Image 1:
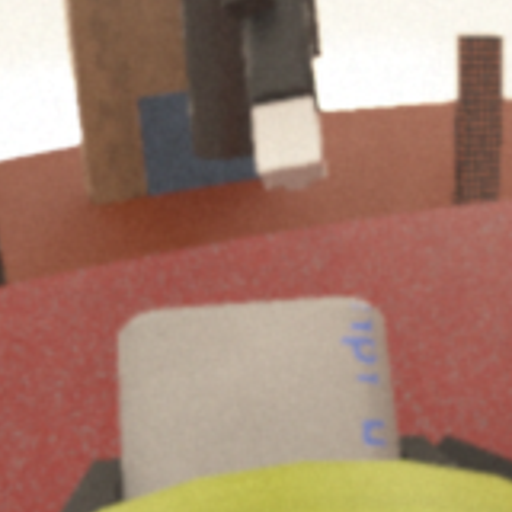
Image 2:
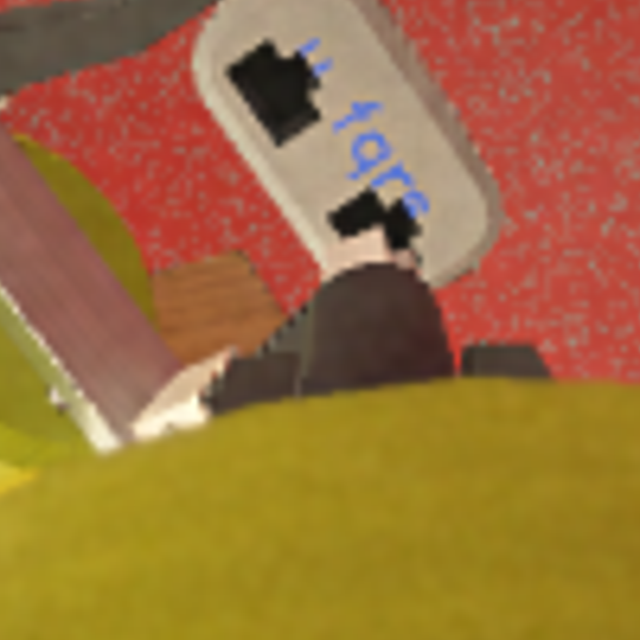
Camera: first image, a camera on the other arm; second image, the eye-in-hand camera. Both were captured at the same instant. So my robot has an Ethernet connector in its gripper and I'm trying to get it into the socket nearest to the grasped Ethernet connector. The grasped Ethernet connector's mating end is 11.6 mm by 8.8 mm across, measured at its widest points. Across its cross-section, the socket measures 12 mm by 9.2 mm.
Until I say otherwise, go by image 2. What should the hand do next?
Roll the Ethernet connector 14 degrees counterclockwise, as seen from its tail end. Shift the Ethernet connector 1 mm right and 2 mm down in the image. Then push it straight in.
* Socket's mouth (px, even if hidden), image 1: (320, 310)
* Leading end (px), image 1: (292, 175)
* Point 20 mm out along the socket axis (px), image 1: (309, 208)
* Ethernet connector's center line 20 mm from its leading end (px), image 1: (283, 90)
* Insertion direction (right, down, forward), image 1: [0.09, 0.97, -0.24]
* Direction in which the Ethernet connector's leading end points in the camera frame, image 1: [0.08, 0.97, -0.24]
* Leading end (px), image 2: (370, 285)
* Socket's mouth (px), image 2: (374, 239)
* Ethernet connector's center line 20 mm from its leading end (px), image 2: (376, 343)
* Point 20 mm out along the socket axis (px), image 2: (381, 283)
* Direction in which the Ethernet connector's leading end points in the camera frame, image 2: [-0.08, -0.28, 0.96]
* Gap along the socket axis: 27 mm
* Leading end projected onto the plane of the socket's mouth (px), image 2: (362, 225)
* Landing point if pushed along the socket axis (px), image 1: (306, 311)
